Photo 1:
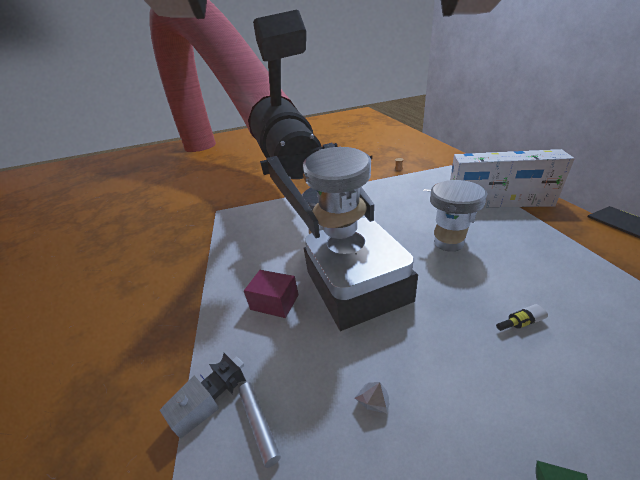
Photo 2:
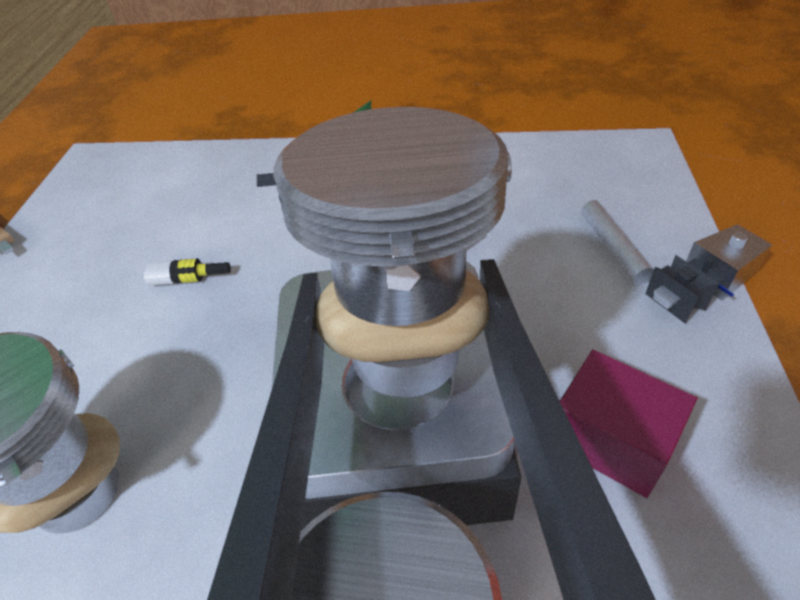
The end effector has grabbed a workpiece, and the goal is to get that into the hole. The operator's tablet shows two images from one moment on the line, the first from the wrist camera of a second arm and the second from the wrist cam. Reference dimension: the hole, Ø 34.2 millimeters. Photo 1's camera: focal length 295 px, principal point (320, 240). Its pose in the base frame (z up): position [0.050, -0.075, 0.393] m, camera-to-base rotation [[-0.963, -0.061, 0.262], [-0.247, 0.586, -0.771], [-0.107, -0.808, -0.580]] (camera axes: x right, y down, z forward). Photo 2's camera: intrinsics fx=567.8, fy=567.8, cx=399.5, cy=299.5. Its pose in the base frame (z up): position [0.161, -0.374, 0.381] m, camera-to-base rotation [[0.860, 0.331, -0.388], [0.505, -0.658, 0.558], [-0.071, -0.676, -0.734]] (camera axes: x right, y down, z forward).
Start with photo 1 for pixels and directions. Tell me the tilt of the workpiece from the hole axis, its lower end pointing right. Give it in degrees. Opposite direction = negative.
-1
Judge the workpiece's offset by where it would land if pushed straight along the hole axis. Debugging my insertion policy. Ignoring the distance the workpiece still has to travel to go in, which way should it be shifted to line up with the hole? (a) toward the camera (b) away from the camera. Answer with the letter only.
a
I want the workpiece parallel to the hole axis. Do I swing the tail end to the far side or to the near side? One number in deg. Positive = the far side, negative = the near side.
6
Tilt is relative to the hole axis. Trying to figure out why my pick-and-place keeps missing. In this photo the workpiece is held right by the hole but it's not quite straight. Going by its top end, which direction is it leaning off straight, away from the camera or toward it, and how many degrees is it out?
Toward the camera, 6°
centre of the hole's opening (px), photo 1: (345, 241)
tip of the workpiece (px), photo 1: (340, 227)
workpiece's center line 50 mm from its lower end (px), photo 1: (337, 179)
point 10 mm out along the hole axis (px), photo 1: (345, 232)
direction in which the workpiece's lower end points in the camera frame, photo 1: [0.09, 0.74, 0.67]
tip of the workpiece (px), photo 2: (406, 357)
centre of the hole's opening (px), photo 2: (397, 379)
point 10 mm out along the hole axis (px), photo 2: (395, 360)
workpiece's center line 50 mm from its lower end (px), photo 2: (394, 213)
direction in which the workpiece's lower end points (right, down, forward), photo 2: [0.06, 0.75, 0.65]
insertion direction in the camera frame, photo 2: [0.07, 0.68, 0.73]
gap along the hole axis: 14.6 mm
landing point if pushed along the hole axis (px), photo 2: (408, 386)
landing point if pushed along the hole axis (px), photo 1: (341, 241)
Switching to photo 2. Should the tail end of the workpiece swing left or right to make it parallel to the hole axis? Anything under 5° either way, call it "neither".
neither
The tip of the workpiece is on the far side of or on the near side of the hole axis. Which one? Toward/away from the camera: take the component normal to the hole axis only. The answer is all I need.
near side
